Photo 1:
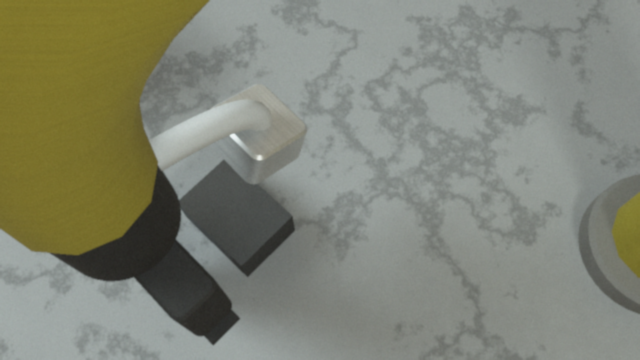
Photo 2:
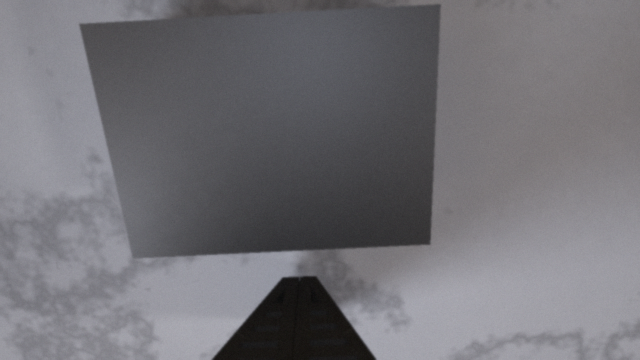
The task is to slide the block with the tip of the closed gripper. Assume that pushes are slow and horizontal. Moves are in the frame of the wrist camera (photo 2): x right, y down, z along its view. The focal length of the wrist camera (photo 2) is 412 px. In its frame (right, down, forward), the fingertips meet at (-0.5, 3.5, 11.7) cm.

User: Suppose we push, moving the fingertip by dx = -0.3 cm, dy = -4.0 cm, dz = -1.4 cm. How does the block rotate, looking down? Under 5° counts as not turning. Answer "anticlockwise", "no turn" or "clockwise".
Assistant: no turn

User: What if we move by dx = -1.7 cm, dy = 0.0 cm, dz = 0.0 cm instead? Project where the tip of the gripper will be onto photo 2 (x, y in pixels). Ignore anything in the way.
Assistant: (239, 303)
